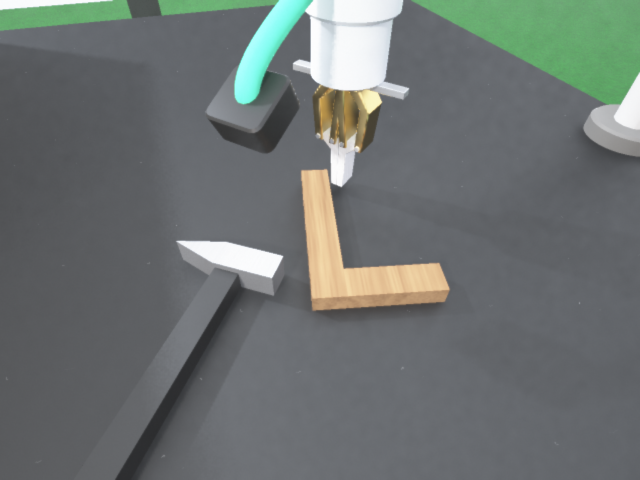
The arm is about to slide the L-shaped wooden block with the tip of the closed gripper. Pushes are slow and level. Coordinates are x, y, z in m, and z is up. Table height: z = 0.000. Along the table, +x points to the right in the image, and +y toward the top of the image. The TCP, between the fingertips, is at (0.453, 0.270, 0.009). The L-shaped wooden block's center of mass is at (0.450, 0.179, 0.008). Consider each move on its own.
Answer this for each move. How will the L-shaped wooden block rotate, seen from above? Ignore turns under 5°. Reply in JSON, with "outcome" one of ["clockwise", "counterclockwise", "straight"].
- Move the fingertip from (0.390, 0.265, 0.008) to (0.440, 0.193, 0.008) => {"outcome": "clockwise"}
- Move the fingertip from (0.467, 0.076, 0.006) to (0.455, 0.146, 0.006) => {"outcome": "straight"}
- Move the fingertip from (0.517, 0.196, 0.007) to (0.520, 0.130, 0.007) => {"outcome": "clockwise"}
